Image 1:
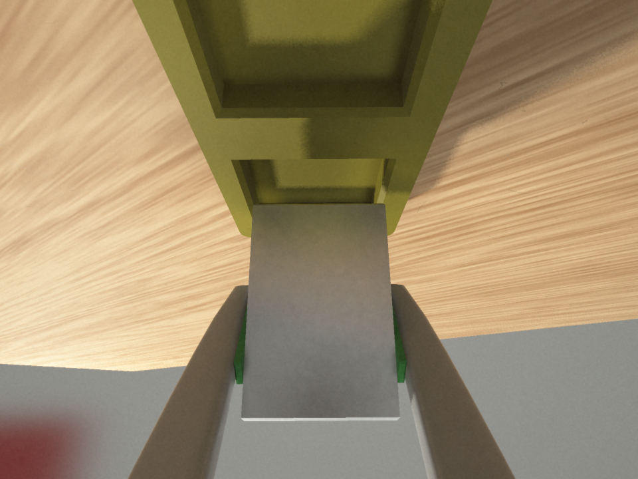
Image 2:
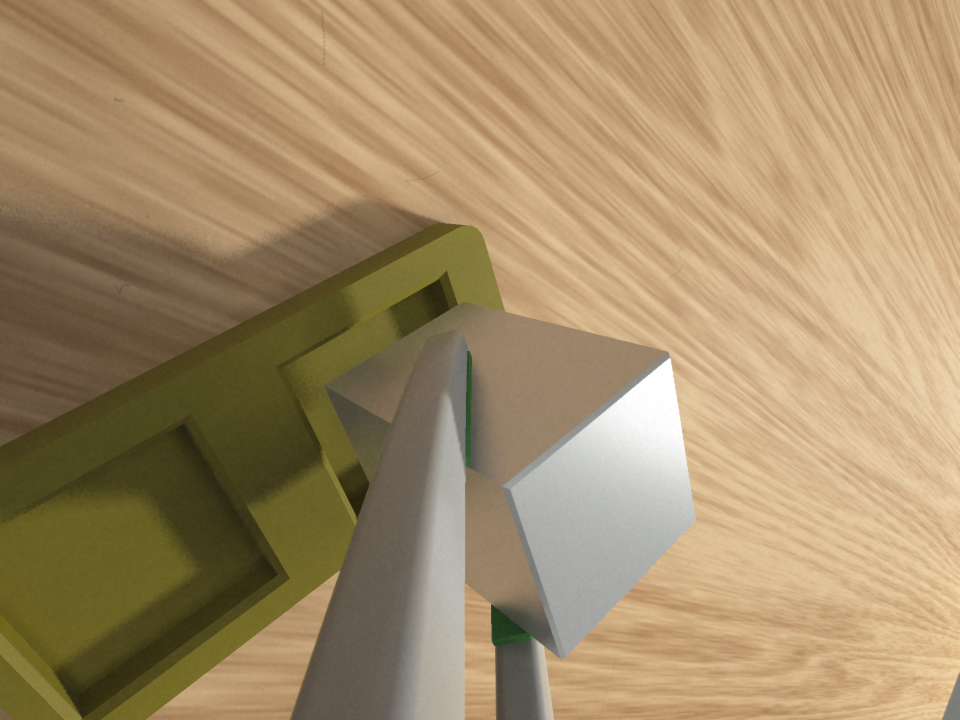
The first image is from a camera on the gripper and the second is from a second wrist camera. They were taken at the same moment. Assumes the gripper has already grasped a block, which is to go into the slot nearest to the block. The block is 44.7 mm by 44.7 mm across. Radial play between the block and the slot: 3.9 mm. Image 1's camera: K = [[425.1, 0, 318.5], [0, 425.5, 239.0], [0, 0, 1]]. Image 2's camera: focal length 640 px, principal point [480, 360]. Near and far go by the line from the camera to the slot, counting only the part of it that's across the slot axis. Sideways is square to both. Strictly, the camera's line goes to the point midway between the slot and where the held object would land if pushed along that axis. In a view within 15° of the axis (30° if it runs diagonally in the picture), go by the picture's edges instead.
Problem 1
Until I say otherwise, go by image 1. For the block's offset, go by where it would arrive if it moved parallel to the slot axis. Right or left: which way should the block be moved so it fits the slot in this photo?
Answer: left
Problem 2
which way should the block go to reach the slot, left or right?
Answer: left
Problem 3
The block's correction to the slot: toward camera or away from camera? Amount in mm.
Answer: Away from camera, 1 mm.
